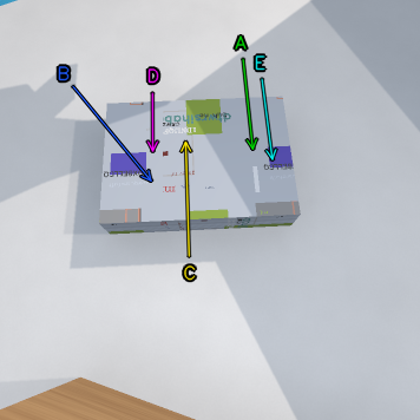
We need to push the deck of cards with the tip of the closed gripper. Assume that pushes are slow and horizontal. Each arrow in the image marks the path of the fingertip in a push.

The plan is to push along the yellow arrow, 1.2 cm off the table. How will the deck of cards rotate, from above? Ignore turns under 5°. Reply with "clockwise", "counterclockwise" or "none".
clockwise
